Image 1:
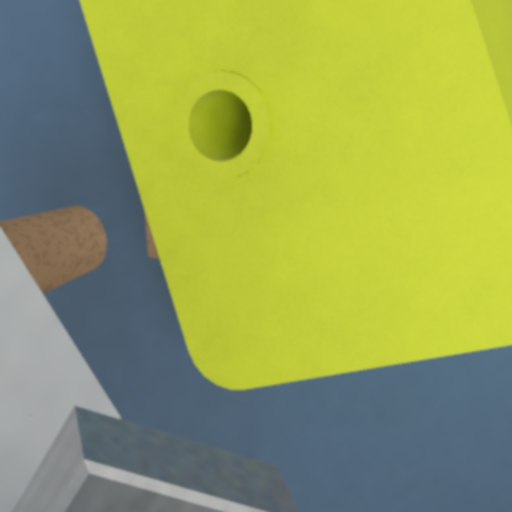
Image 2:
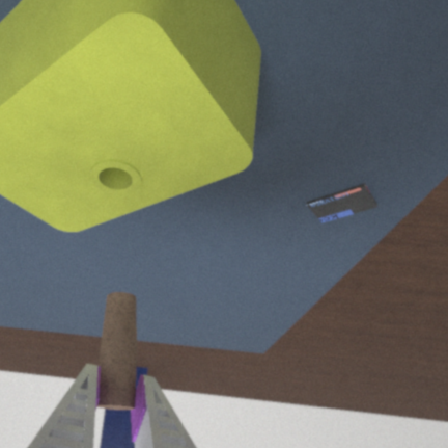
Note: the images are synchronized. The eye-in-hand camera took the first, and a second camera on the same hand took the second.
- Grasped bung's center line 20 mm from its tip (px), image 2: (118, 347)
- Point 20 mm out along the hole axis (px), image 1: (166, 135)
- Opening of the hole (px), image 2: (115, 179)
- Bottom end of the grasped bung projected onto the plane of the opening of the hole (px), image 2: (139, 164)
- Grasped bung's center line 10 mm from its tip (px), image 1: (41, 251)
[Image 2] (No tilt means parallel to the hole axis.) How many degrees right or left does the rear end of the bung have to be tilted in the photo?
4° left.
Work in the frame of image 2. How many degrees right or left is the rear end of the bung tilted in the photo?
4° right.
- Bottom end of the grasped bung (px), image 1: (80, 238)
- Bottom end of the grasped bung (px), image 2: (121, 297)
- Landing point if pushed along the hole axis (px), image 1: (248, 191)
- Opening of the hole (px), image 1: (219, 125)
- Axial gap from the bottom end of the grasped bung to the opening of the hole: 57.6 mm
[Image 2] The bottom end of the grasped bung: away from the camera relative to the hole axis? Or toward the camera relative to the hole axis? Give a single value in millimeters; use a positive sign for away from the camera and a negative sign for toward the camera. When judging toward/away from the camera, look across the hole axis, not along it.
-12.0
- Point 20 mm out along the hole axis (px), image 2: (109, 221)
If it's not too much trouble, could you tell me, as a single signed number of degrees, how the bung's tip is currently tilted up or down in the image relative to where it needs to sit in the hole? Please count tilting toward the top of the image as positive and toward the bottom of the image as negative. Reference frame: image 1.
+3°
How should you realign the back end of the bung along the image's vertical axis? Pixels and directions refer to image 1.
Tilt it up
